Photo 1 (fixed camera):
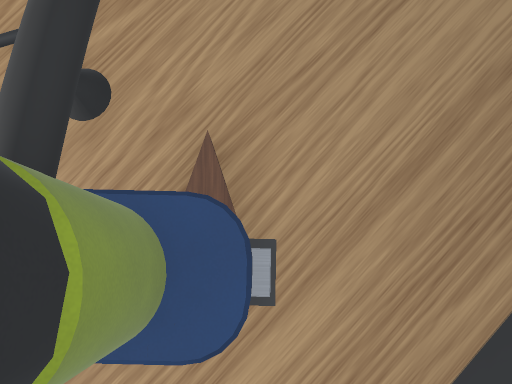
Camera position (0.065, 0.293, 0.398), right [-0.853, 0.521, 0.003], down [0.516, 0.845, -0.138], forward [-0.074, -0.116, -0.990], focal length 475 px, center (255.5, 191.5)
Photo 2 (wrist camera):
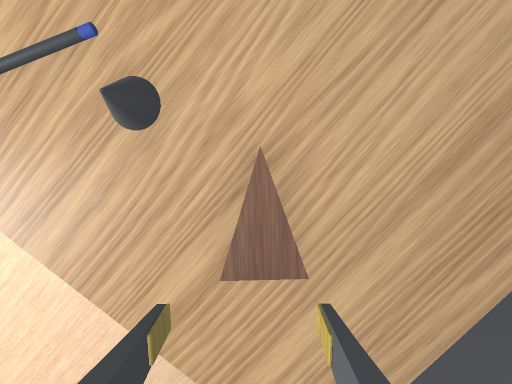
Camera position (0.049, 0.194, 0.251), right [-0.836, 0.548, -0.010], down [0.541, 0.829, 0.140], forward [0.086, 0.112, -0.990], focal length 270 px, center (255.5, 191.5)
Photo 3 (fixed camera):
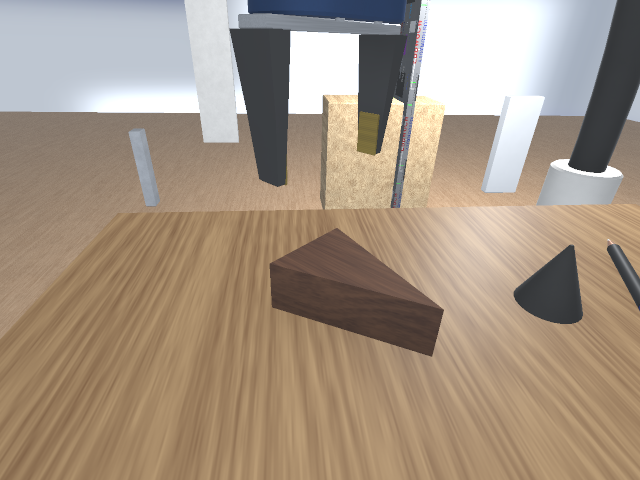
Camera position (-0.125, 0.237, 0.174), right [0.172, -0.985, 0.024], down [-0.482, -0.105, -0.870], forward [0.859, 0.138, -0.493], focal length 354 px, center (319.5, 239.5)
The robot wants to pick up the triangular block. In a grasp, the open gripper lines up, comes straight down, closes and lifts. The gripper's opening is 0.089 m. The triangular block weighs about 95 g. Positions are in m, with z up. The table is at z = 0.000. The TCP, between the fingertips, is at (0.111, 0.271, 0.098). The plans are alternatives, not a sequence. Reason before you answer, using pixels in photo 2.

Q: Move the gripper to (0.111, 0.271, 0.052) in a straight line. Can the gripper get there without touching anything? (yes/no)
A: Path of the gripper's tip: (243, 315) to (246, 280)
Height above the table: 0.098 m to 0.052 m
Nothing is in the way.
Answer: yes

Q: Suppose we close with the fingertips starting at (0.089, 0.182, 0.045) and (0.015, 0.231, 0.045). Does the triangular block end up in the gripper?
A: Open fingertips: (206, 168) and (323, 169)
Their height above the table: 0.045 m
Way in: clear.
Between the pads: nothing. They close 0.006 m short of it.
Answer: No

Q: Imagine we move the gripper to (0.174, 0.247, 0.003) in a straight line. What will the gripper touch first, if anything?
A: Path of the gripper's tip: (243, 315) to (180, 270)
Height above the table: 0.098 m to 0.003 m
After 0.073 m, a finger hits the triangular block at (252, 273).
Answer: The triangular block

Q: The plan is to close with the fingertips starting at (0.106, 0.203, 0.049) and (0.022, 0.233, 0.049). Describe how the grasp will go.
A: Open fingertips: (202, 204) and (317, 178)
Their height above the table: 0.049 m
Way in: clear.
Between the pads: nothing. They close 0.010 m short of it.
Answer: The fingers miss it, and close on air.

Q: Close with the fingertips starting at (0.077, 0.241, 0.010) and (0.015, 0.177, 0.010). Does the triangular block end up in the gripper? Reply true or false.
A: Open fingertips: (261, 213) and (281, 115)
Their height above the table: 0.010 m
Way in: a finger hits the triangular block at (271, 225).
Answer: false
